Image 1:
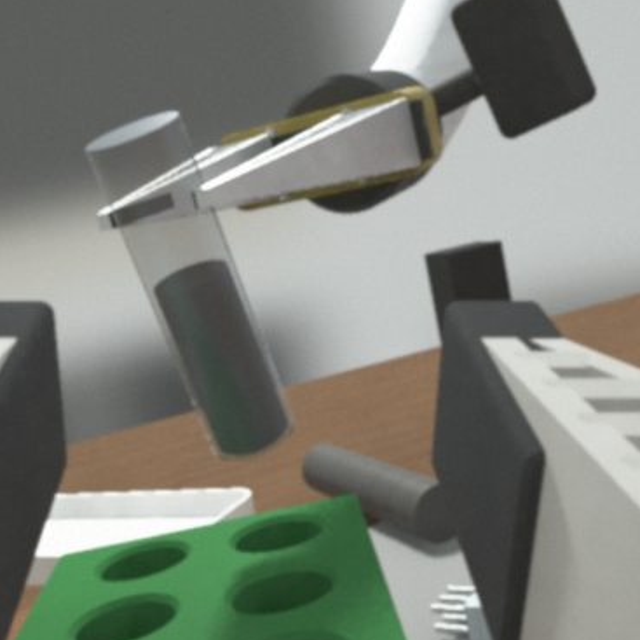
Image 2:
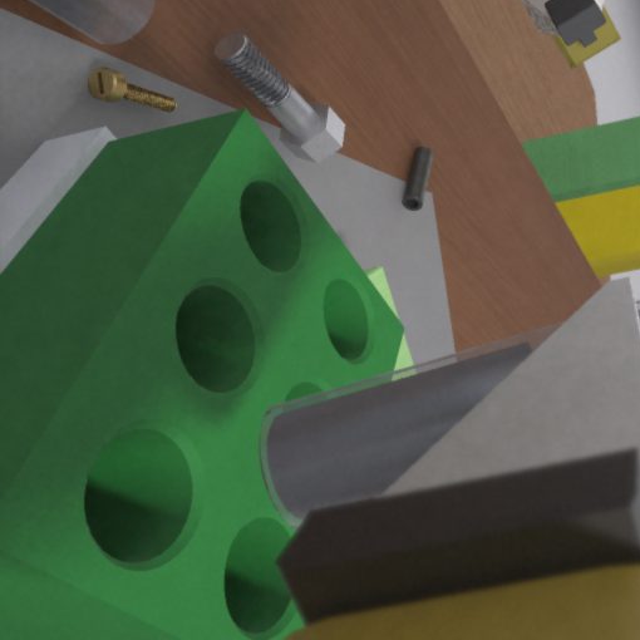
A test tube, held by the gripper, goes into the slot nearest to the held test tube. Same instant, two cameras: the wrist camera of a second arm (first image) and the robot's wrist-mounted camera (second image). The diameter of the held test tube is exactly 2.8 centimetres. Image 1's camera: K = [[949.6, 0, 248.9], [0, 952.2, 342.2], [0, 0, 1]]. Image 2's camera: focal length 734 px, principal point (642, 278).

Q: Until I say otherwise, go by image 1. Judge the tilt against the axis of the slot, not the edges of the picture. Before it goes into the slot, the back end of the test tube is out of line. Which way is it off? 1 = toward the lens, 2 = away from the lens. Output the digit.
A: 1
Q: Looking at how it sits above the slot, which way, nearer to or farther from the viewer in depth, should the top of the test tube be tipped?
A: Away from the viewer
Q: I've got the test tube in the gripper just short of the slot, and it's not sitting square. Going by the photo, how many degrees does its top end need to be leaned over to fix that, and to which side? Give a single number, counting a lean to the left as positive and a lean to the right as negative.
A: -8°
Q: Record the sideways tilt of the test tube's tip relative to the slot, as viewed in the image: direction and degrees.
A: Right, 8°
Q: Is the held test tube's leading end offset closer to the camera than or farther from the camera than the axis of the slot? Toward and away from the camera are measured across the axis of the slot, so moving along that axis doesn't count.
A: Closer
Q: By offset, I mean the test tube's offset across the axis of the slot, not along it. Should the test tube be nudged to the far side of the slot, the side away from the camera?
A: Yes
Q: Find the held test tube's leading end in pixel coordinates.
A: (254, 437)
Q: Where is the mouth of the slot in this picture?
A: (277, 532)
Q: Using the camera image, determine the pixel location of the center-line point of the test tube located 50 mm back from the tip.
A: (200, 301)
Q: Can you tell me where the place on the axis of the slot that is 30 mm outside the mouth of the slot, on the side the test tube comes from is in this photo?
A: (258, 445)
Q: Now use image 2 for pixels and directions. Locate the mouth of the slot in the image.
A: (150, 492)
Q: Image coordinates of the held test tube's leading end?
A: (285, 468)
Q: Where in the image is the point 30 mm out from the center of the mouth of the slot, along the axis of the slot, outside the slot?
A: (270, 473)
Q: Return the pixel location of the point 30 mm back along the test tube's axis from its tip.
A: (420, 427)
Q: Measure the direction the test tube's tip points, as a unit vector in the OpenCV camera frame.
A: [-0.95, 0.27, -0.14]
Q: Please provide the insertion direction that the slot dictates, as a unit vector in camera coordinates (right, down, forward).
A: [-0.97, 0.18, 0.14]
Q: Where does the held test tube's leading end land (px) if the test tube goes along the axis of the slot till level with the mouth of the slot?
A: (154, 489)
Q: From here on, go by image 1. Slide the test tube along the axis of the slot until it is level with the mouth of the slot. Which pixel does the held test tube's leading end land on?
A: (275, 533)
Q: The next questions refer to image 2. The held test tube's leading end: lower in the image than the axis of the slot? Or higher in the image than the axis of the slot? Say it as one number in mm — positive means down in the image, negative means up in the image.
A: -0.5
